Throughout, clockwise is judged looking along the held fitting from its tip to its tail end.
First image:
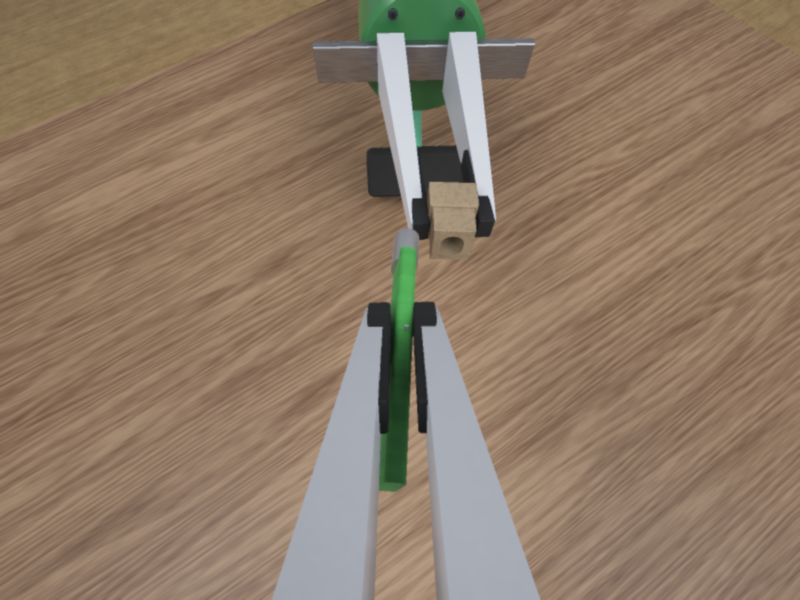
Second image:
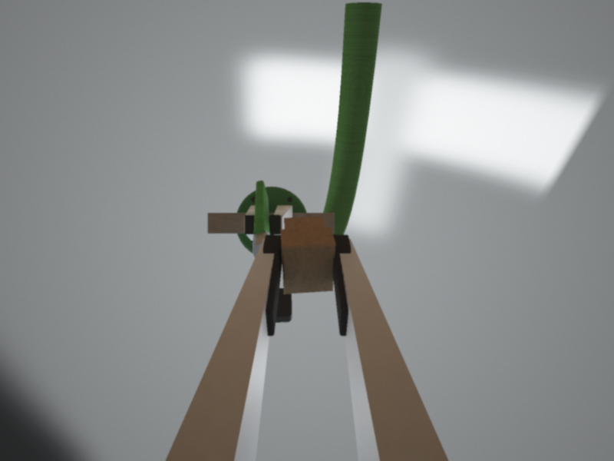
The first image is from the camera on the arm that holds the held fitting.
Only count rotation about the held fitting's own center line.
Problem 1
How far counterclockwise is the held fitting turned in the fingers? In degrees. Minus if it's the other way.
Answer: 12.0
